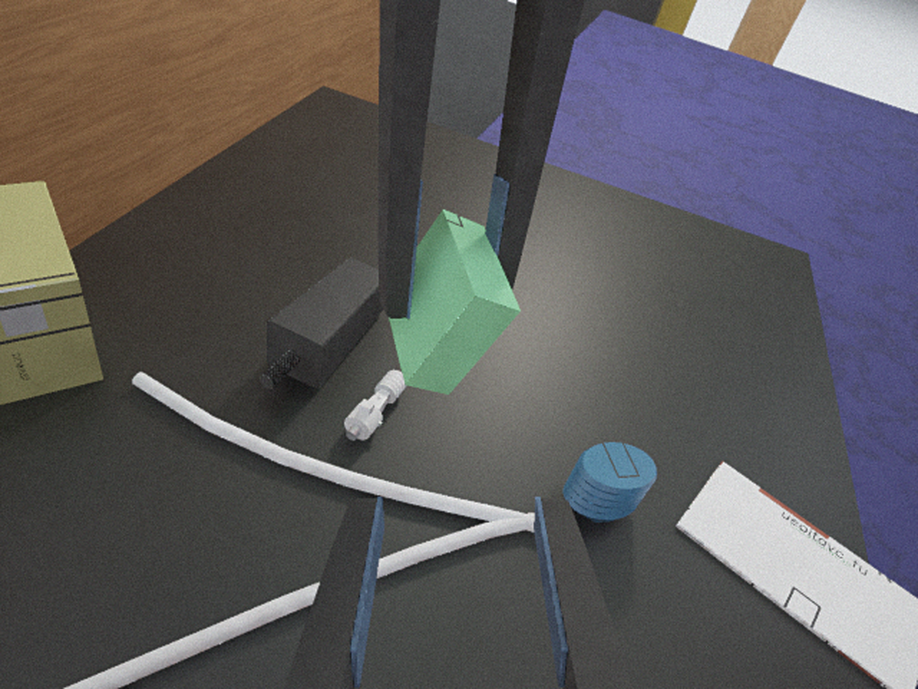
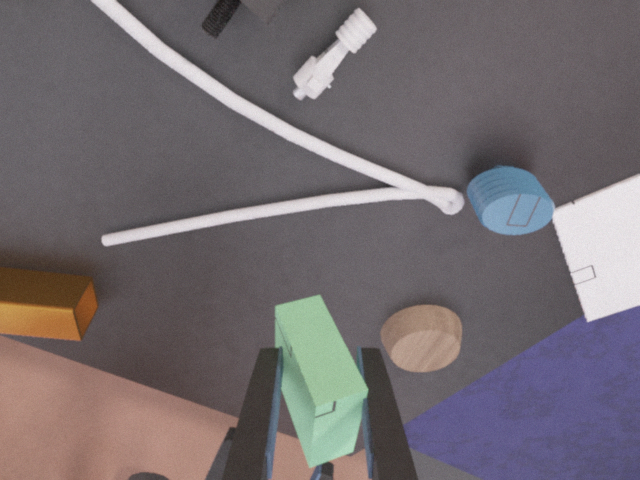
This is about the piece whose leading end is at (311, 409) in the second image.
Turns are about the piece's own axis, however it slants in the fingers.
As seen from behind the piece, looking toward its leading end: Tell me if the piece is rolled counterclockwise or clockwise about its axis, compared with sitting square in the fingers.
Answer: counterclockwise
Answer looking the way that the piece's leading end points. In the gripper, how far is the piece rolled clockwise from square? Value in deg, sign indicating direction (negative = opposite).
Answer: -21
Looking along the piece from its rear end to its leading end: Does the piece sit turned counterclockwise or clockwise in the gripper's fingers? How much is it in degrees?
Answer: counterclockwise, 21°
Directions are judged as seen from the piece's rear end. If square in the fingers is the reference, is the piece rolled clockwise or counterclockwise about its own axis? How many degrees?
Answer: counterclockwise, 21°
